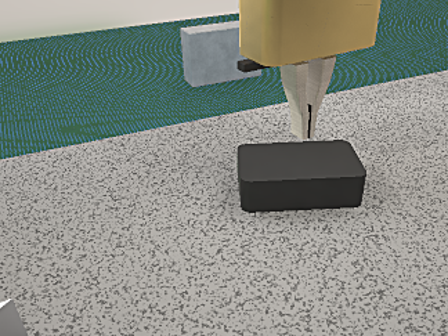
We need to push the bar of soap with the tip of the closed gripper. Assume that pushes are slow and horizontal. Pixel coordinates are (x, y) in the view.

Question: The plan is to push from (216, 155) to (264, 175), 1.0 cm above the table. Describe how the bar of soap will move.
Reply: It slides, and turns counterclockwise by about 10° (seen from above).

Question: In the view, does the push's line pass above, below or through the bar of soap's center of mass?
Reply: Below it

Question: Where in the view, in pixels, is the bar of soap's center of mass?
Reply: (297, 174)

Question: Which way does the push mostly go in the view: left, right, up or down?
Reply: right
